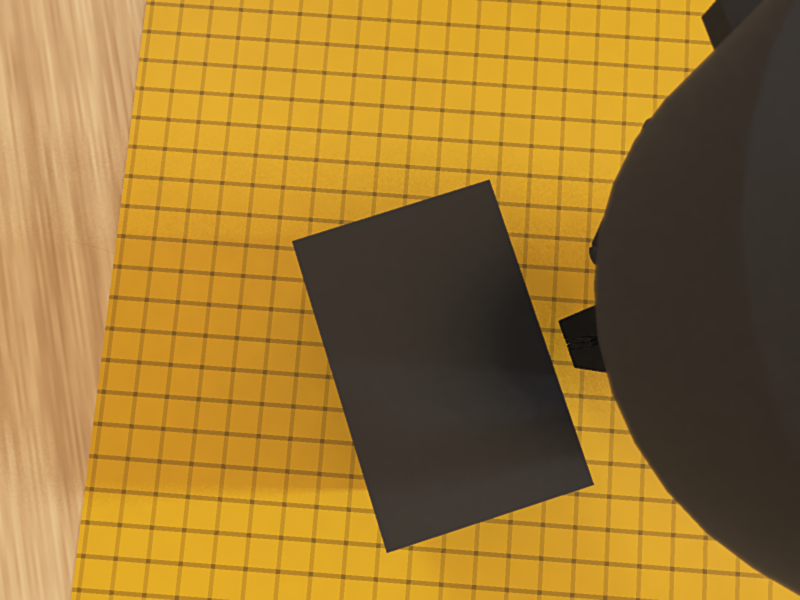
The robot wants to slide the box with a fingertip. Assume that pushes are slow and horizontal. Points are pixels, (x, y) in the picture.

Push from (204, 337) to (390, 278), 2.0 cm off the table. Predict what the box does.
It slides, and turns clockwise by about 25° (seen from above).
